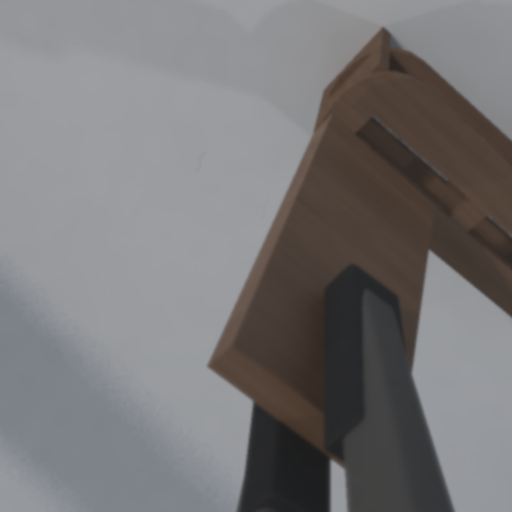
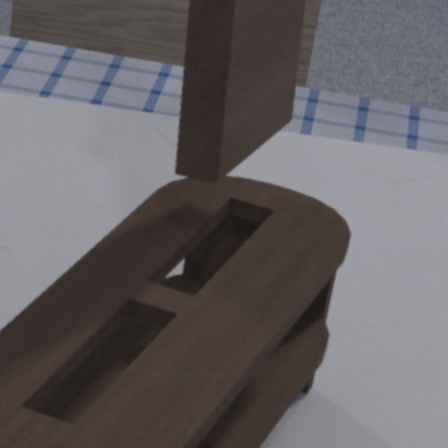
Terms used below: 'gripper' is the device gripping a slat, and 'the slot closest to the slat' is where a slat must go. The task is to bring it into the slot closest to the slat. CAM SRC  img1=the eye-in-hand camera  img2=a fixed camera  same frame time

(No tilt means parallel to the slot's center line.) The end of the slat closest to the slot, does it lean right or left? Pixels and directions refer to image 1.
It leans right.

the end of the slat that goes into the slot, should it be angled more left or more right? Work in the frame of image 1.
left

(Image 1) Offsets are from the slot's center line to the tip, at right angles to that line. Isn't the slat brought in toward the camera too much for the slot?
Yes

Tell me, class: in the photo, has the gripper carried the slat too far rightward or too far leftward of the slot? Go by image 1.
It has carried it too far leftward.

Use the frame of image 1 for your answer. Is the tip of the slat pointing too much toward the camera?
Yes

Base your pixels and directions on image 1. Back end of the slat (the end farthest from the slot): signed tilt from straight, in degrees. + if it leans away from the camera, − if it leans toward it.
2°
